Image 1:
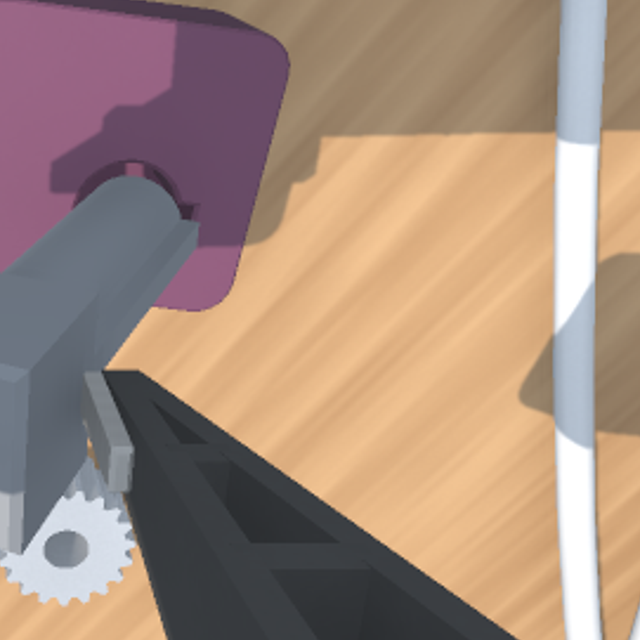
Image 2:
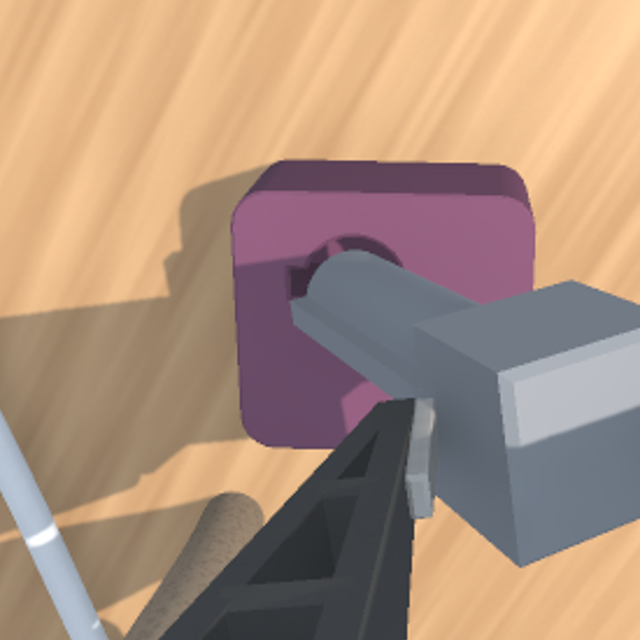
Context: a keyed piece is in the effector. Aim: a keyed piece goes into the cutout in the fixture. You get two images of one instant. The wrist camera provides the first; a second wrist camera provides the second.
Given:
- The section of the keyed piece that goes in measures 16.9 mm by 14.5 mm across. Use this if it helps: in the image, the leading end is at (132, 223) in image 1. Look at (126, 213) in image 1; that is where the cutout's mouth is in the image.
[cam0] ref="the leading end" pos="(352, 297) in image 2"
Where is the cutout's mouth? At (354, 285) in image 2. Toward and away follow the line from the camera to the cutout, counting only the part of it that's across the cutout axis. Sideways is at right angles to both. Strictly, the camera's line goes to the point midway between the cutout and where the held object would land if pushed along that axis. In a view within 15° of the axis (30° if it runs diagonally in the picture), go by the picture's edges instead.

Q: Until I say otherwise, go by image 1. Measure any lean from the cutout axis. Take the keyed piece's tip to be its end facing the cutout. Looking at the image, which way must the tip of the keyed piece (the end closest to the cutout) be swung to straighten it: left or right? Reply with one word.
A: left
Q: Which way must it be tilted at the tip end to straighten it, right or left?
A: left
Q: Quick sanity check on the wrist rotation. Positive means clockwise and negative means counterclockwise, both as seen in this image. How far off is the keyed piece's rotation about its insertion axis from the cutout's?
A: -7°
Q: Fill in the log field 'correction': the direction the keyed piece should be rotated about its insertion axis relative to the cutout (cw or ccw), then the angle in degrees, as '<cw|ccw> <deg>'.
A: cw 7
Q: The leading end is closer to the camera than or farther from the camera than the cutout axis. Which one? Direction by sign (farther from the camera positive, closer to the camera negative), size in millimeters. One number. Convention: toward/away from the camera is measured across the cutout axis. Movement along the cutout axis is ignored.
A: -0.2
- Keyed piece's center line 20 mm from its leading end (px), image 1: (85, 272)
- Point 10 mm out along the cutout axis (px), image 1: (140, 235)
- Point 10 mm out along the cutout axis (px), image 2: (347, 307)
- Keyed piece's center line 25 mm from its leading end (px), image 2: (422, 338)
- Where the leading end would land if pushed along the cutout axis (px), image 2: (355, 286)
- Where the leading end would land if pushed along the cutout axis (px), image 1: (125, 212)
